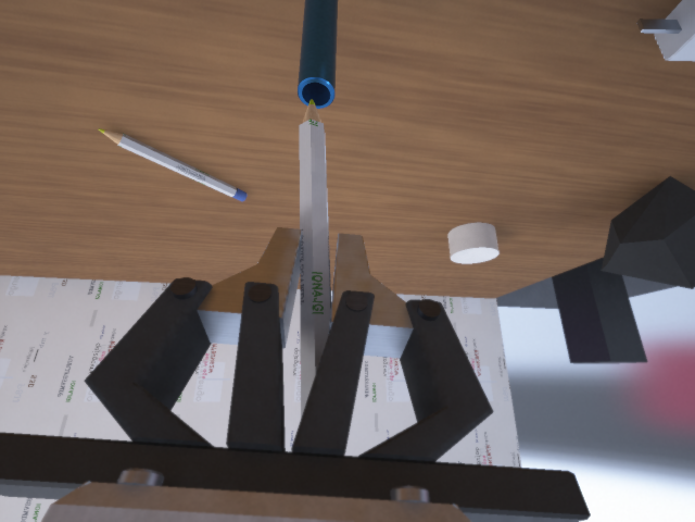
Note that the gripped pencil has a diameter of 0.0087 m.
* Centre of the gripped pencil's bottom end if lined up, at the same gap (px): [316, 96]

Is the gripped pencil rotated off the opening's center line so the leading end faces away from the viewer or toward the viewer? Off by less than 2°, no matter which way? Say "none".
none
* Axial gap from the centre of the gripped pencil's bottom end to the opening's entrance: 0.7 mm
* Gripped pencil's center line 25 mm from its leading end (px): [313, 164]
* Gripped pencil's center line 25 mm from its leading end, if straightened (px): [307, 164]
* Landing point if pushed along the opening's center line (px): [311, 98]
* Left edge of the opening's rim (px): [301, 92]

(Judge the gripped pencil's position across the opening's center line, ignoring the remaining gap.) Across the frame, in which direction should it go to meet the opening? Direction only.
right

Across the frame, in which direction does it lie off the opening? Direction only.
left

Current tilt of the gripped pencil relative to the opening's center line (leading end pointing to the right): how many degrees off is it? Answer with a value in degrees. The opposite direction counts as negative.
-3.8

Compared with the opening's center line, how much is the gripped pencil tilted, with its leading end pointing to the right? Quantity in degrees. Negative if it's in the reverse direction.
-3.8

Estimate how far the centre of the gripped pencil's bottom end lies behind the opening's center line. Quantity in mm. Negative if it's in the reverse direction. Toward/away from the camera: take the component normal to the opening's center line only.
1.8
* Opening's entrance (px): [316, 94]
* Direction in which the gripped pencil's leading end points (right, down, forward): [-0.05, -0.94, 0.33]
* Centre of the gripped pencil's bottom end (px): [311, 100]
